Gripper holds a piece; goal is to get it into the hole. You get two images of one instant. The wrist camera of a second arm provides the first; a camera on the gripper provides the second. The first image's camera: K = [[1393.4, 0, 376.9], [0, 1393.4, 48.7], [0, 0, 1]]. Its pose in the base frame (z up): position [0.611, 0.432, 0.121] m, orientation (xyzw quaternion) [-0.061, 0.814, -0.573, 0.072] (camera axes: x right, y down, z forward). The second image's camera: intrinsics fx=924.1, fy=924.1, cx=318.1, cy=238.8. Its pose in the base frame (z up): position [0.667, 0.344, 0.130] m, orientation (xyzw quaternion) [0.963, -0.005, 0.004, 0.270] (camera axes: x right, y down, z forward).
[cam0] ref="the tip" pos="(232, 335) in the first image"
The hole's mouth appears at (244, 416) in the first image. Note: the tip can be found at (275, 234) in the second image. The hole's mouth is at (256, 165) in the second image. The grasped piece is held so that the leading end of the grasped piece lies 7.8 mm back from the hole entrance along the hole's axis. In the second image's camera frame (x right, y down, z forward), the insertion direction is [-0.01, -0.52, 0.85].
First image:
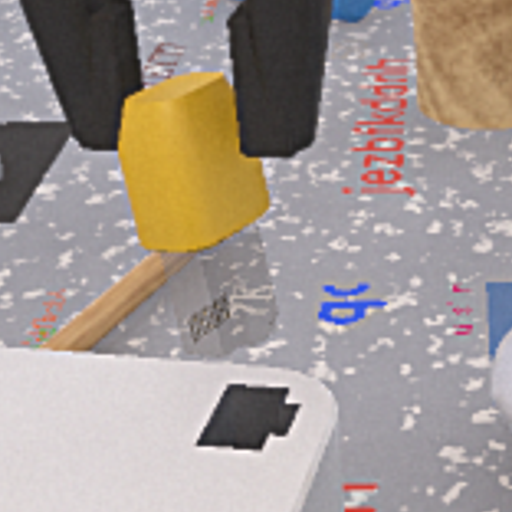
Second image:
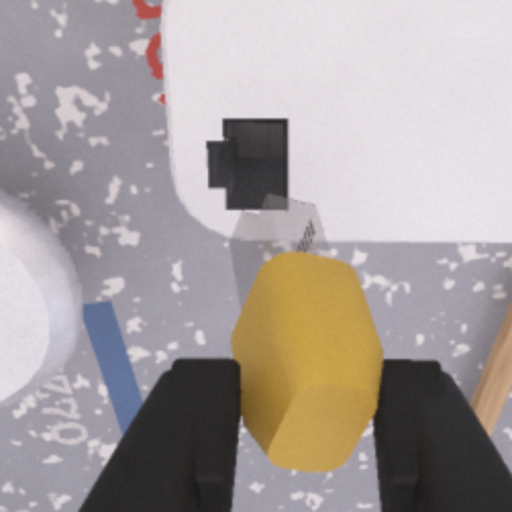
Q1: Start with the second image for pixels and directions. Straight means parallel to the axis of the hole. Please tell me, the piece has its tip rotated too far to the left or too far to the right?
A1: Too far to the left.
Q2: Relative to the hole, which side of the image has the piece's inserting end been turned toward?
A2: Left
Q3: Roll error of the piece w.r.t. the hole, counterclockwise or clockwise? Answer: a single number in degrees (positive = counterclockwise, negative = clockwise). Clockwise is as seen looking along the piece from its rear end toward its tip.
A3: -20.1
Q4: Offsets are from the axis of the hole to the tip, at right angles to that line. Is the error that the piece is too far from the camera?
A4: Yes
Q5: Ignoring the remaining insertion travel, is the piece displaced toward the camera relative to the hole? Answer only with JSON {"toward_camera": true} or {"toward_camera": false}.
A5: {"toward_camera": false}
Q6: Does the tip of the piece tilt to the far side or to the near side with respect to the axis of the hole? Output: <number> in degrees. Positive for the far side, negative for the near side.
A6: -4.0
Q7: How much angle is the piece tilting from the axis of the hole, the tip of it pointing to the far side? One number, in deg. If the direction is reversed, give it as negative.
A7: -4.0
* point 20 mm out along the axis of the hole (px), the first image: (231, 275)
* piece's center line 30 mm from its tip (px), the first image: (181, 115)
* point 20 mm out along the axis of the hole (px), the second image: (248, 244)
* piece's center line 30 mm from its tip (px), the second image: (315, 403)
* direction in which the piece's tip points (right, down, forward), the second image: [-0.17, -0.58, 0.79]
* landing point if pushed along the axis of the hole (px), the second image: (277, 204)
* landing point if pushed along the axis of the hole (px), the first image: (237, 388)
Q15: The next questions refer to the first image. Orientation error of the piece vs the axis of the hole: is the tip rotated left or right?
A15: right
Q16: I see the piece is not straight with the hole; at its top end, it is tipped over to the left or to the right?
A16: It is tipped to the left.
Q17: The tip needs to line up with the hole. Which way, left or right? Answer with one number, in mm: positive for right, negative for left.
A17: 0.5
